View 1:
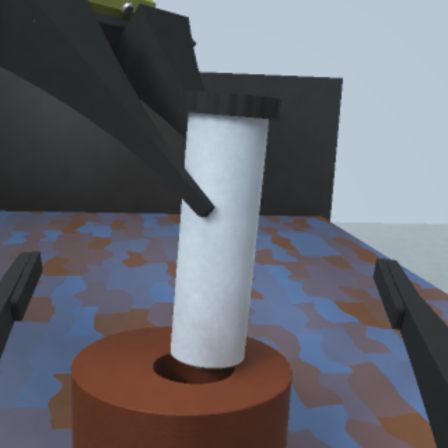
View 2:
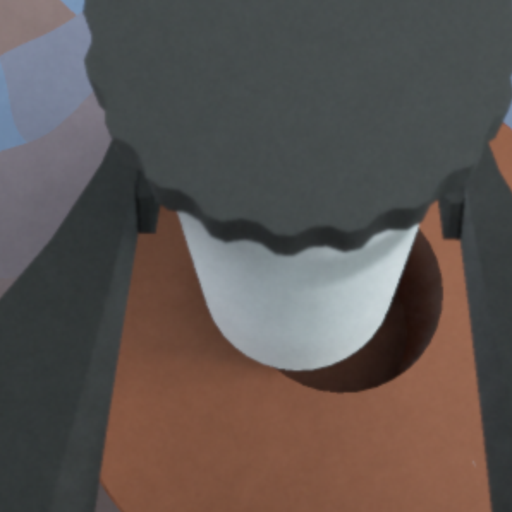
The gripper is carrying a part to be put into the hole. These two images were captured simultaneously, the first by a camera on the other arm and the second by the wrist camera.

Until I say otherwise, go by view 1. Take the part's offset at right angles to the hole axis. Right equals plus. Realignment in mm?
-5 mm

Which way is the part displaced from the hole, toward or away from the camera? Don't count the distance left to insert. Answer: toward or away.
away

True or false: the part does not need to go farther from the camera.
True

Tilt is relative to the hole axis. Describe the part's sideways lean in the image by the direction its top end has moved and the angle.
Right, 3°

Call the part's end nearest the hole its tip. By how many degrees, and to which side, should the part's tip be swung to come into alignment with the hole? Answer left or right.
3 degrees, right
